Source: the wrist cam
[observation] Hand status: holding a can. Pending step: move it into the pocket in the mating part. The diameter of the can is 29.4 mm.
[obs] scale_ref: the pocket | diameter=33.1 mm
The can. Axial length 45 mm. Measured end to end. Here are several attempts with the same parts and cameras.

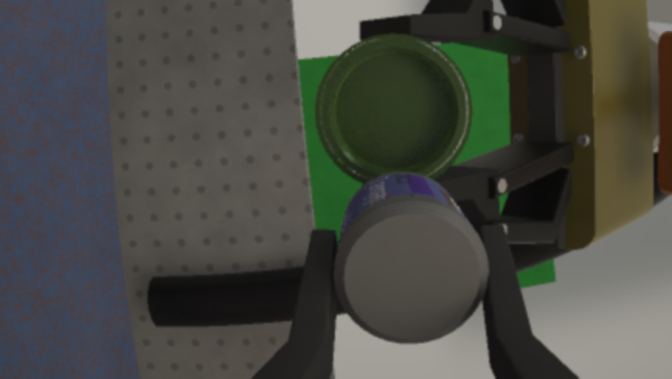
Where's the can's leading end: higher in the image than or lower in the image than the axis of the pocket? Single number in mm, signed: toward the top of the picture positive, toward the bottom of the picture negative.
-29.0
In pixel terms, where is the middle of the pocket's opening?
x=393, y=112
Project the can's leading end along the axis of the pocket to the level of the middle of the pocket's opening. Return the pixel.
x=401, y=217

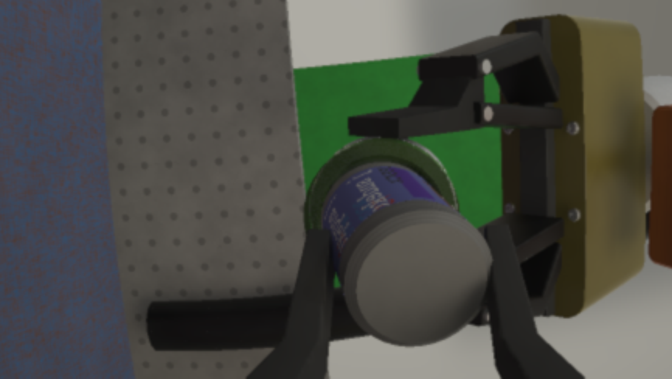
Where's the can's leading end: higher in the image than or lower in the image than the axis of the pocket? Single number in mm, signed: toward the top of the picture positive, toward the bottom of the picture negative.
3.0
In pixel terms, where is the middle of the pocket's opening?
x=381, y=217
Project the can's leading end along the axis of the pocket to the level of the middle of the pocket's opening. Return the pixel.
x=379, y=207

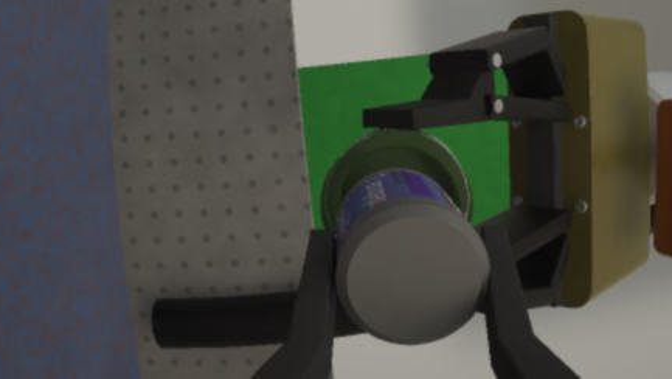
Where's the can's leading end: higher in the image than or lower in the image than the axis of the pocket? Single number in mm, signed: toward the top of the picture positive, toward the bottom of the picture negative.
-1.0
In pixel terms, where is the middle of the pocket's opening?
x=396, y=207
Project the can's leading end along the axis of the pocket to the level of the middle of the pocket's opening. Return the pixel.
x=396, y=210

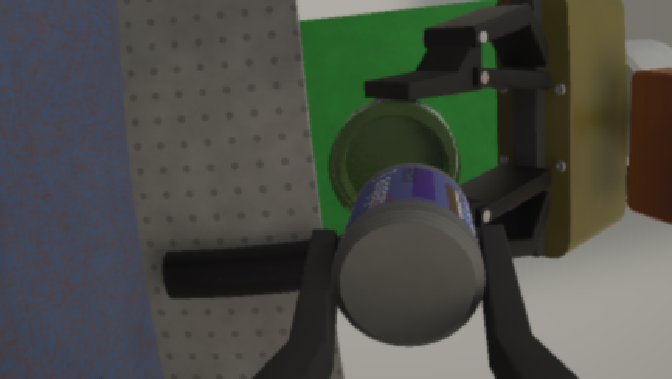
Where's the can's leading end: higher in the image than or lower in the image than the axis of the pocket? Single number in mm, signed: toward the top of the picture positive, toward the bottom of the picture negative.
-3.3
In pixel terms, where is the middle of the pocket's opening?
x=394, y=168
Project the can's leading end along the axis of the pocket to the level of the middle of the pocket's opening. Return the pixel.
x=409, y=178

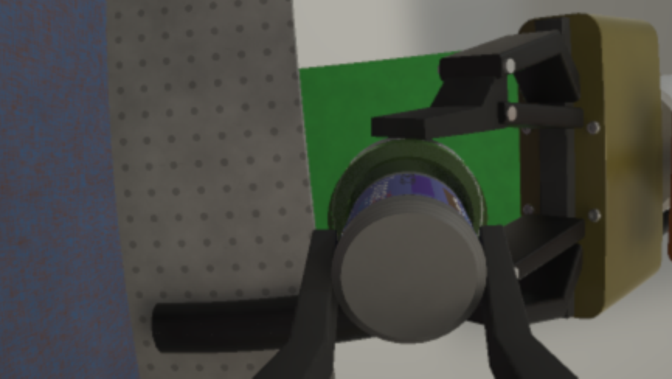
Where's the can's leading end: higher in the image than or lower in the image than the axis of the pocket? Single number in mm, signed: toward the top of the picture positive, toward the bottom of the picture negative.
0.0
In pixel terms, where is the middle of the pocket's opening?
x=407, y=220
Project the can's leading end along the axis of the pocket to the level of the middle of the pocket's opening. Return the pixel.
x=407, y=220

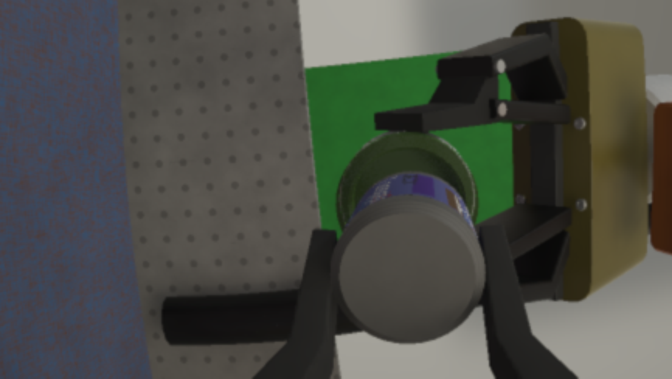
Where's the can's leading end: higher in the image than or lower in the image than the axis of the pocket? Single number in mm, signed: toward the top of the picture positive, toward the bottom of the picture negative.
-0.4
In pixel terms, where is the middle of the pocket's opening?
x=407, y=204
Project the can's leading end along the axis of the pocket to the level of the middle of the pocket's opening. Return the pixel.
x=411, y=205

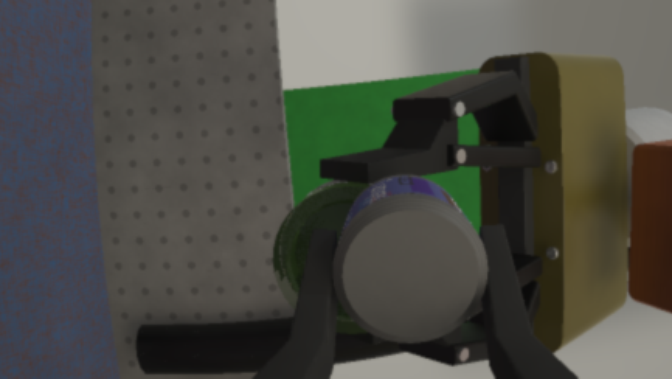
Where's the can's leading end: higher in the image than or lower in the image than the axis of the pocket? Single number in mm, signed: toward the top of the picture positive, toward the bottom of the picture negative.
11.4
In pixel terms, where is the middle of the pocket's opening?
x=350, y=262
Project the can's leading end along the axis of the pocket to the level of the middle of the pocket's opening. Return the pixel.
x=403, y=222

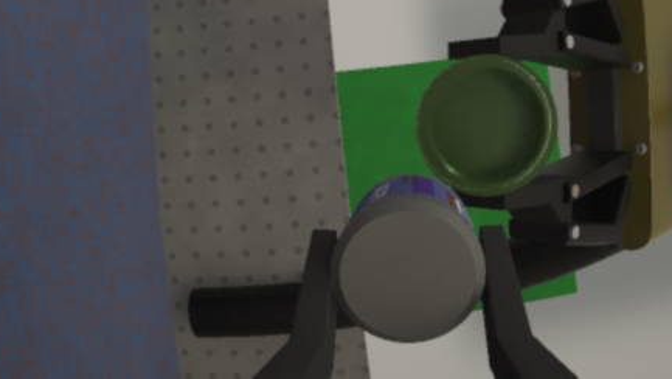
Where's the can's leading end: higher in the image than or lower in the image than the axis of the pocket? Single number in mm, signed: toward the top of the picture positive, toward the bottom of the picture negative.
-25.2
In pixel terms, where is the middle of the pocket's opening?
x=487, y=125
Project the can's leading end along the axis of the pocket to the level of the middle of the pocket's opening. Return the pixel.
x=412, y=210
